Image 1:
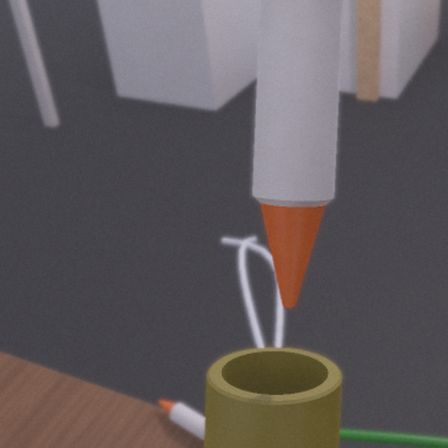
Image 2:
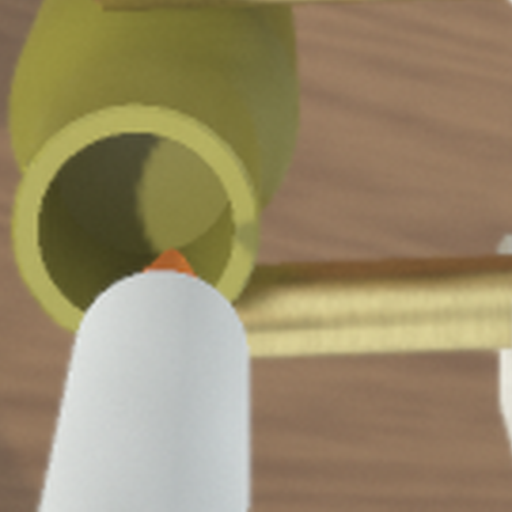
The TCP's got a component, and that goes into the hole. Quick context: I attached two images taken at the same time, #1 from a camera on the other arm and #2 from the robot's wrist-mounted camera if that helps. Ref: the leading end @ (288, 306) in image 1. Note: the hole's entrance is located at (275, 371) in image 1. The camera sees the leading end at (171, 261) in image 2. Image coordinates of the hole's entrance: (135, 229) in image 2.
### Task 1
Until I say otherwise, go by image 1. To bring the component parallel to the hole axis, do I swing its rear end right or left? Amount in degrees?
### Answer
0 degrees
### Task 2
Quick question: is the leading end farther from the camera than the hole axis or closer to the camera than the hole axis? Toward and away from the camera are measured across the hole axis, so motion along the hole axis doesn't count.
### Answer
Closer
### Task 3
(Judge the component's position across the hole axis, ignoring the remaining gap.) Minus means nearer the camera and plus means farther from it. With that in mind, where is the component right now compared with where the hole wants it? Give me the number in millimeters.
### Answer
-3.7 mm
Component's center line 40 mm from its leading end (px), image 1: (300, 38)
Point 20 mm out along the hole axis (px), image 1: (280, 244)
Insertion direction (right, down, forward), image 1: [-0.05, 1.00, 0.04]
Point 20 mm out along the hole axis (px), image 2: (119, 332)
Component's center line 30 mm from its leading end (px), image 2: (151, 451)
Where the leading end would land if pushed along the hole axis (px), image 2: (177, 206)
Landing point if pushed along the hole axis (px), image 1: (285, 381)
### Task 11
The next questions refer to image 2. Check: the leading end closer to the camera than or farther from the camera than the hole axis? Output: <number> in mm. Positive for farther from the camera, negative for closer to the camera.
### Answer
-2.4
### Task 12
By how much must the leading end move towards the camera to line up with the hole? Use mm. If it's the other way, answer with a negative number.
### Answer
-2.4
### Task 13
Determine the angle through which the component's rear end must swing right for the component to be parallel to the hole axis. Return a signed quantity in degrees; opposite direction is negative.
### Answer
0
